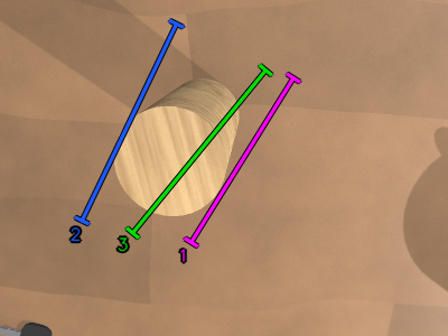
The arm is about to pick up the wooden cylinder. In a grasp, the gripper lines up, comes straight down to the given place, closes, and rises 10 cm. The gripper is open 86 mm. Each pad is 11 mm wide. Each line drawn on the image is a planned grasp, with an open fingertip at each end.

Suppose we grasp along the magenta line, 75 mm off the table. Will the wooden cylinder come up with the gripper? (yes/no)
no
